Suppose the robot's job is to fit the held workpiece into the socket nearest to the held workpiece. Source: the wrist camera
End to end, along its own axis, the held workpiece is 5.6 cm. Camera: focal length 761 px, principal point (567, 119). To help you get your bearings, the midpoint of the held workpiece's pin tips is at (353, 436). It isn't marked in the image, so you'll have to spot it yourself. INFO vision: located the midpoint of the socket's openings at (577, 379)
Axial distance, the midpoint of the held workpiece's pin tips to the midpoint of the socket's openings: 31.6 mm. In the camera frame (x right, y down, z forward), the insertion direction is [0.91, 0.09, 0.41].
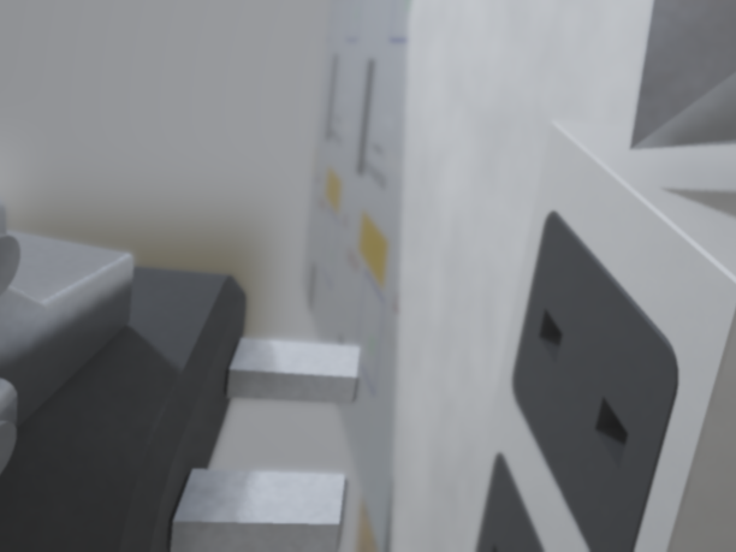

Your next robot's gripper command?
Swing the held workpiece's tail end 7 degrees toward the bottom of the picture and 8 degrees nearer to the camera, pivoting on its tip. Shift the held workpiece 4.8 mm toward the top of the picture and 7.3 mm further from the camera. Then guide it straight in.
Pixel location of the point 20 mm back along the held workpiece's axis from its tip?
(158, 427)
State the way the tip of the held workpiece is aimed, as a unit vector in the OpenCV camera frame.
[0.96, 0.14, 0.24]
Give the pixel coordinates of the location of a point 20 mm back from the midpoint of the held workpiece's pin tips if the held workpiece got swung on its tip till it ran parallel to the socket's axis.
(150, 452)
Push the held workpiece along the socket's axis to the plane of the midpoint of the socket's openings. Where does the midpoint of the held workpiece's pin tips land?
(604, 415)
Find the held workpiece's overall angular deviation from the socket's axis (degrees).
11
